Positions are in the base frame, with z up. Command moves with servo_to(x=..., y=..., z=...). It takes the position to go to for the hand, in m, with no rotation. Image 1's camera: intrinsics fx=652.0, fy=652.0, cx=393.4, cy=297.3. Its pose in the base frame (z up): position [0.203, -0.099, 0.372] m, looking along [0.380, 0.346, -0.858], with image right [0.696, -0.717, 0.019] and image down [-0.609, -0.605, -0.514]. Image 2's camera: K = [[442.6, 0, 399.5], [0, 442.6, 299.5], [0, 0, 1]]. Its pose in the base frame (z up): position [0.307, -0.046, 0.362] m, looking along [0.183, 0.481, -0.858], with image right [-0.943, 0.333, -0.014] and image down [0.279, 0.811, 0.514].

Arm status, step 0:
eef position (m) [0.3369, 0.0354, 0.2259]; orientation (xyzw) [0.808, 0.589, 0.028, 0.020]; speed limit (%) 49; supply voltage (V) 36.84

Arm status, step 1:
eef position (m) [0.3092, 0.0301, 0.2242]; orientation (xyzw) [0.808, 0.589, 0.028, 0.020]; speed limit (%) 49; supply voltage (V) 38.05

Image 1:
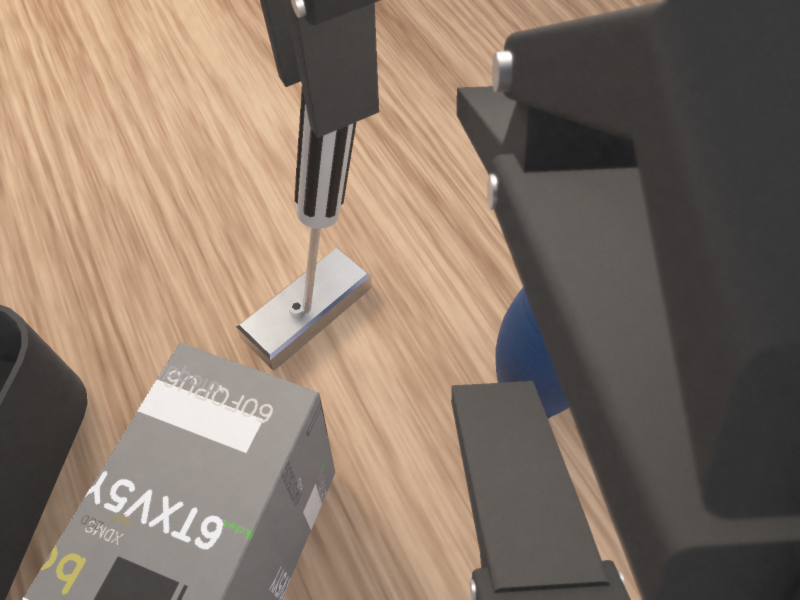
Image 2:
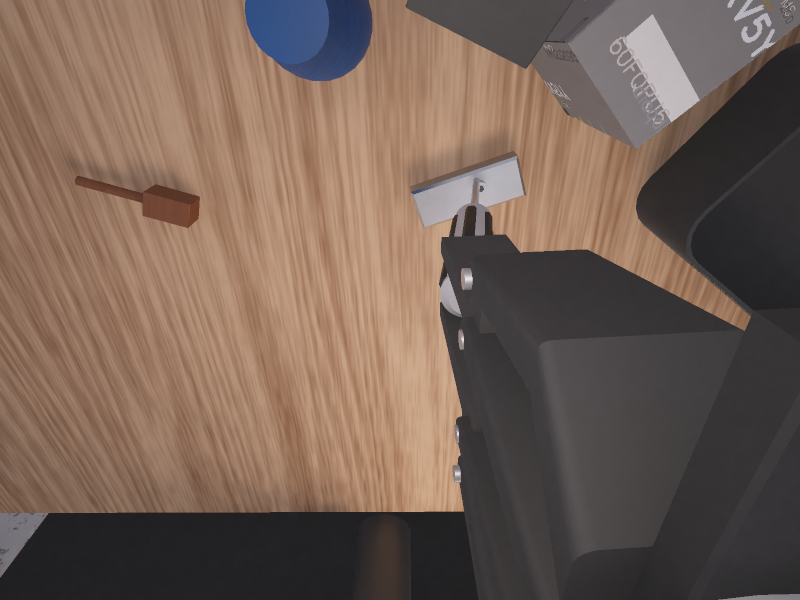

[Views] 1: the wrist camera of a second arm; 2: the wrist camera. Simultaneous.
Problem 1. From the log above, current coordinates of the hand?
[0.3092, 0.0301, 0.2242]
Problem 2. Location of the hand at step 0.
[0.3369, 0.0354, 0.2259]
